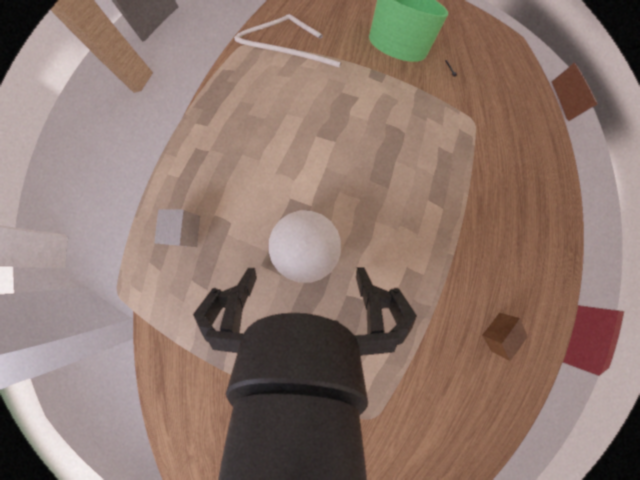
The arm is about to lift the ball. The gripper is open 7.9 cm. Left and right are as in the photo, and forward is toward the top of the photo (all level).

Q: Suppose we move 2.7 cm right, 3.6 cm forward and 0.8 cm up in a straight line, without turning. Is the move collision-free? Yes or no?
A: No
